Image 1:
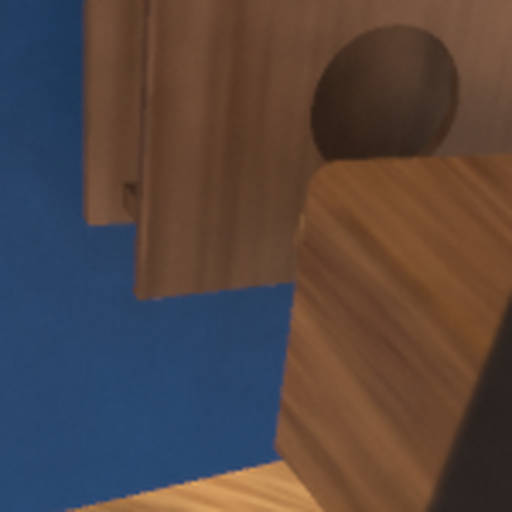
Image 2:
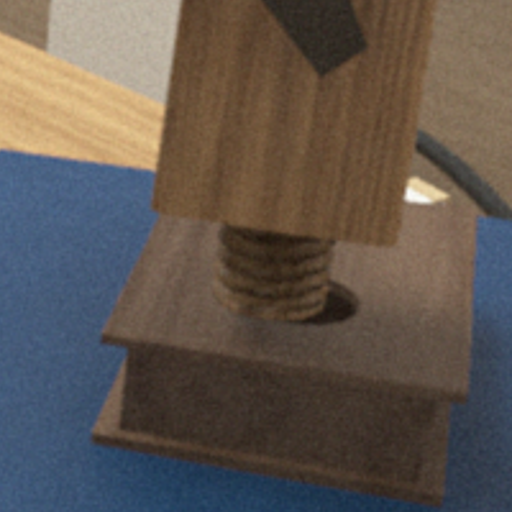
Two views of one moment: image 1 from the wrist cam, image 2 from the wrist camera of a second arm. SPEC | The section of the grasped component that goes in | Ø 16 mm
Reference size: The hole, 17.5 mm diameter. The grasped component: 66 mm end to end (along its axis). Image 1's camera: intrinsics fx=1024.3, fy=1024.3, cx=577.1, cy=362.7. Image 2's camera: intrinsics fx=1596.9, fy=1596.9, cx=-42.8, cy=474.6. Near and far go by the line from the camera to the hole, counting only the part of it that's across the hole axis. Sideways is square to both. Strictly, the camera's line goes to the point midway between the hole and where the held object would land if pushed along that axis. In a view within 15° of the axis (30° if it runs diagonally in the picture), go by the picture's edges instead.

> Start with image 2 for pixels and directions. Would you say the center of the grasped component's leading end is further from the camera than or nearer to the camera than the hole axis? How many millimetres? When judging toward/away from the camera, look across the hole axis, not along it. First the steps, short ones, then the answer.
Image 2: tip at (267,296), hole at (298,297)
Image 1: tip at (362,224), hole at (388,106)
Let g be the gap along the axis, d the offset away from image 2's camera, and s the offset to the right in image 2
s ≈ -4.2 mm
In image 2 it looks -0.5 mm out along the axis: 0.91 g + 0.42 d = -0.5
In image 1 it looks 11.2 mm across the axis (down is positive): -0.79 d - 0.61 s = 11.2
Solving: g = 4.5 mm, d = -10.9 mm
Answer: Nearer, 10.9 mm

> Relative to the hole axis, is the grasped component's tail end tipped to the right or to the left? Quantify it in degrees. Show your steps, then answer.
Tip at (267,296)
30 mm back along its center line: (300,82)
If it were straight, that would be at (300,82)
The difference has a component of 0.0 px to the left
At about 8.02 px/mm, that's 0.0 / 8.02 = 0.0 mm
Its tail end leans asin(0.0 / 30) = 0° that way
Answer: 0 degrees
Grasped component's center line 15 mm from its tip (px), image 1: (435,297)
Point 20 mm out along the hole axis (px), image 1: (493,194)
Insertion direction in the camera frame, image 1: [-0.60, -0.55, 0.58]
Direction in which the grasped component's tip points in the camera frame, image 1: [-0.60, -0.55, 0.58]
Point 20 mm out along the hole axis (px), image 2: (320,165)
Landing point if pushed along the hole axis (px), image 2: (263,326)
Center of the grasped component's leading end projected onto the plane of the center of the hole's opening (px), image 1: (342,204)

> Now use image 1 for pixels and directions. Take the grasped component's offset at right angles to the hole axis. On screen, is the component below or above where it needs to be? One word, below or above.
below

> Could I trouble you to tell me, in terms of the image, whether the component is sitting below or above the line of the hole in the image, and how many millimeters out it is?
Below, 10.9 mm
